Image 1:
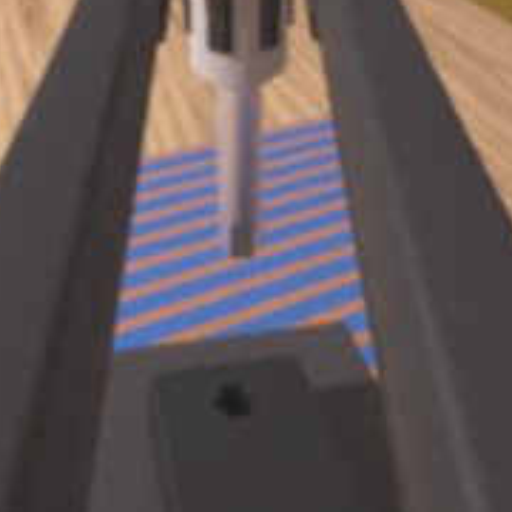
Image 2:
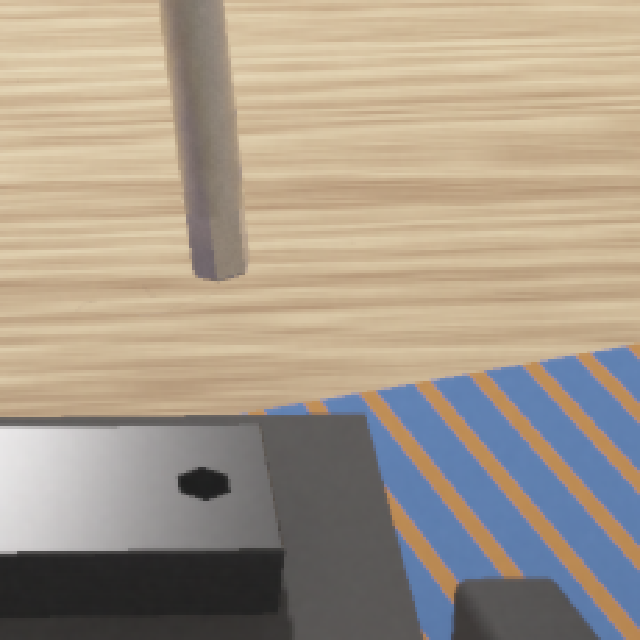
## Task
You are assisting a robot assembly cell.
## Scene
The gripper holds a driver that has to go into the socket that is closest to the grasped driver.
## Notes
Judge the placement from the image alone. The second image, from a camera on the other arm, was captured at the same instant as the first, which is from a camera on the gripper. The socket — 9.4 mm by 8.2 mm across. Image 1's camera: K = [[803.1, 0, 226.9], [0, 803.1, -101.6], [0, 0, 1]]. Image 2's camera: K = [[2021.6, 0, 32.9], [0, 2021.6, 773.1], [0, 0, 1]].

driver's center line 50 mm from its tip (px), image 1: (239, 38)
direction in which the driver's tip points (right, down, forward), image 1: [0.02, 0.92, 0.38]
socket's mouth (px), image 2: (203, 483)
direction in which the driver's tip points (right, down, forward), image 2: [0.16, 0.79, 0.59]
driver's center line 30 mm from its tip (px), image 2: (198, 67)
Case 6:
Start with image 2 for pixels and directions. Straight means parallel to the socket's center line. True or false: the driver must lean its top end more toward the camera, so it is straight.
True
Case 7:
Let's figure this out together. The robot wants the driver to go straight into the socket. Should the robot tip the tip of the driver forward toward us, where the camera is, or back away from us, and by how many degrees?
Back away from us, 6 degrees.
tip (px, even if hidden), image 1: (241, 246)
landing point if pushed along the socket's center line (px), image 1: (230, 399)
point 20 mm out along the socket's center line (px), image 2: (211, 375)
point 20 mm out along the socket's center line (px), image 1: (241, 319)
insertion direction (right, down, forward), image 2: [0.00, 0.73, 0.68]
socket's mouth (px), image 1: (235, 400)
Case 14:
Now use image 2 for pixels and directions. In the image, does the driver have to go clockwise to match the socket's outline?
No.
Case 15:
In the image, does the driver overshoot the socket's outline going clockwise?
Yes.
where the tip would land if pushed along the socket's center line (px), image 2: (206, 479)
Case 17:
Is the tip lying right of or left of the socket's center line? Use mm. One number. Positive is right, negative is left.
0.4
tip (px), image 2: (222, 271)
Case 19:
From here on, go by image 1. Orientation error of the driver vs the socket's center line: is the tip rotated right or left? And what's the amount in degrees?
right, 4°
